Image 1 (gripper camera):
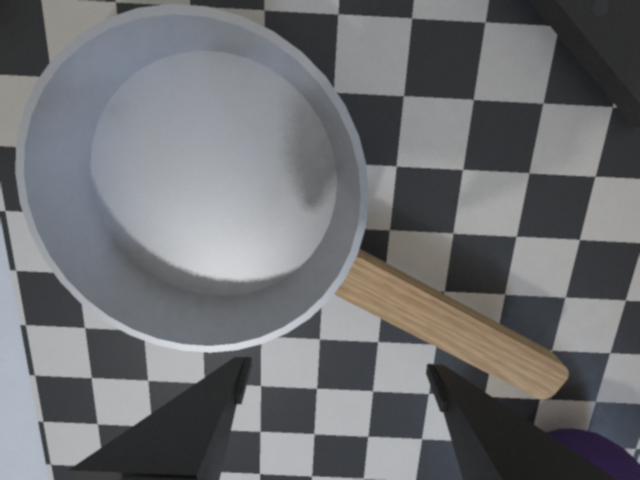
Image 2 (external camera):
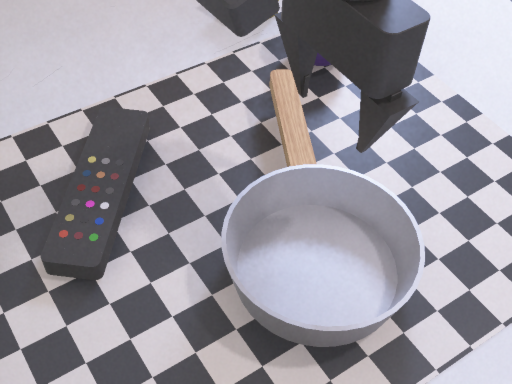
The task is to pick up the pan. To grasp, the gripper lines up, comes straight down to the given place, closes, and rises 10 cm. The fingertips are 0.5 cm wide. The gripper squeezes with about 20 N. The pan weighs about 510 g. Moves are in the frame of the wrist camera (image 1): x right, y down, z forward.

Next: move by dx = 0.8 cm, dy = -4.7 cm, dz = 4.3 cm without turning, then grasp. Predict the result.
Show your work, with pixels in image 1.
Open fingertips: (283, 237) and (420, 242)
Their height above the table: 2.8 cm
Way in: clear.
The fingers overlap it by 1.4 cm from their tips.
Width at the pads: 0.7 cm
Once gripped, the pads press on it about 20° from head-on.
Weight: about 510 g
Center of mass: (226, 196), 6.3 cm horizontally from the middle of where it's gripped
That's more twist than the pads can resist.
Answer: It swings in the fingers, since they grip too far from its center of mass.

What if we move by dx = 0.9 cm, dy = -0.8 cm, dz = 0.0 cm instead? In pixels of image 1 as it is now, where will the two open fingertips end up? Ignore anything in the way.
(274, 341) and (448, 348)

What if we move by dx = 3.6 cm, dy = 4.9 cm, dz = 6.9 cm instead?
(338, 415) and (460, 420)

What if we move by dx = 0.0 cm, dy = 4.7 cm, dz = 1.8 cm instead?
(258, 460) and (415, 466)

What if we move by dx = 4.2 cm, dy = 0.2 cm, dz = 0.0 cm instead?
(363, 367) and (537, 374)

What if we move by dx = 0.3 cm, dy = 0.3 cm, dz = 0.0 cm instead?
(260, 368) and (434, 375)

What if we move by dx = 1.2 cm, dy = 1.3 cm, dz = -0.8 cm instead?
(281, 404) and (464, 411)

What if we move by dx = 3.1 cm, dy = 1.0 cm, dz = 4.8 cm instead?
(331, 354) and (465, 359)

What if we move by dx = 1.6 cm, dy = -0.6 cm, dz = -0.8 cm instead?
(293, 349) and (476, 356)
